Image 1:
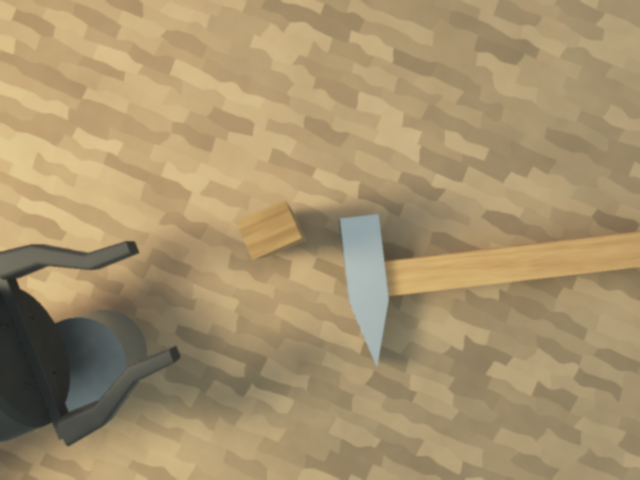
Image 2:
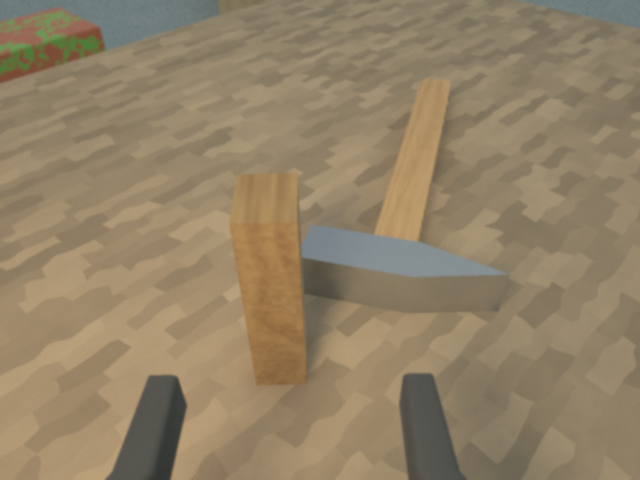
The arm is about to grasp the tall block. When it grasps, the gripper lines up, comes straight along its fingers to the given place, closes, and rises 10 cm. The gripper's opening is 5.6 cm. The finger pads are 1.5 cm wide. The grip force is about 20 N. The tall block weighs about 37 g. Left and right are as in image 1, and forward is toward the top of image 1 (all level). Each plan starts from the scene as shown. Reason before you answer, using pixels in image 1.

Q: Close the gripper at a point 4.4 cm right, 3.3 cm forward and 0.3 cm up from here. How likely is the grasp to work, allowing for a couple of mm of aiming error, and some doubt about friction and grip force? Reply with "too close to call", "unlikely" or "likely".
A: Open fingertips: (213, 194) and (250, 289)
Their height above the table: 8.9 cm
Way in: clear.
Between the pads: nothing. They close 0.7 cm short of it.
Answer: unlikely

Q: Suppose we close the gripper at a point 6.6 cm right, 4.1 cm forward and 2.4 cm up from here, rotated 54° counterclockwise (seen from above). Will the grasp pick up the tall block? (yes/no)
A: Open fingertips: (216, 210) and (322, 238)
Their height above the table: 10.9 cm
Way in: clear.
Between the pads: nothing. They close 0.8 cm to the side of it.
Answer: no
